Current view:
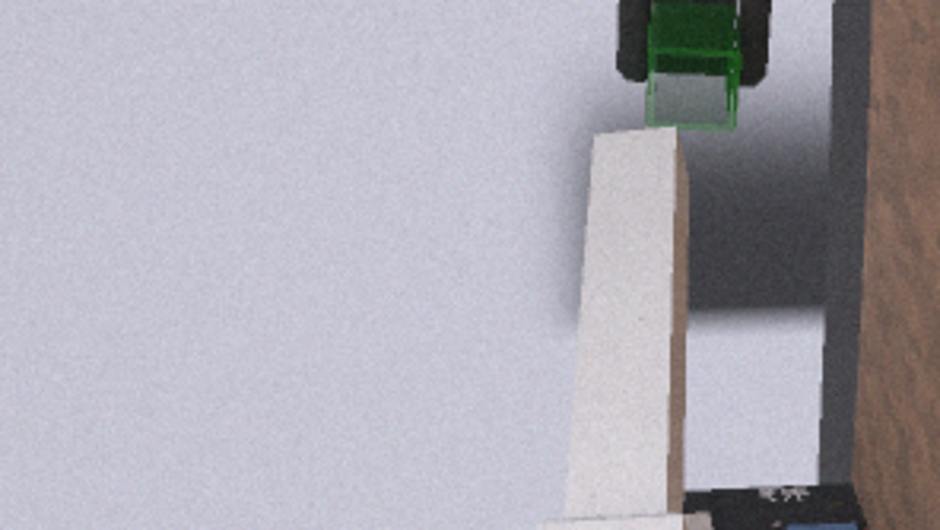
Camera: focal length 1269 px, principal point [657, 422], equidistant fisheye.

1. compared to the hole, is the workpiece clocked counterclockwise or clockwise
counterclockwise

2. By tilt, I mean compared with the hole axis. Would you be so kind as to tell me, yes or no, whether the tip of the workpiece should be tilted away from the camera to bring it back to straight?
Yes

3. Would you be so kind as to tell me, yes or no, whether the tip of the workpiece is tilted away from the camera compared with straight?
No

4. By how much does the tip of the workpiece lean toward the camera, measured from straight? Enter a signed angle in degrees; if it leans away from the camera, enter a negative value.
18°

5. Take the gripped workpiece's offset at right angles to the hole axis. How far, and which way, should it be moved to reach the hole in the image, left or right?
7.8 mm right

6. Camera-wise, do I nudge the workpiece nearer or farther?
nearer

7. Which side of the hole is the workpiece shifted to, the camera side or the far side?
The far side, 1.2 mm.
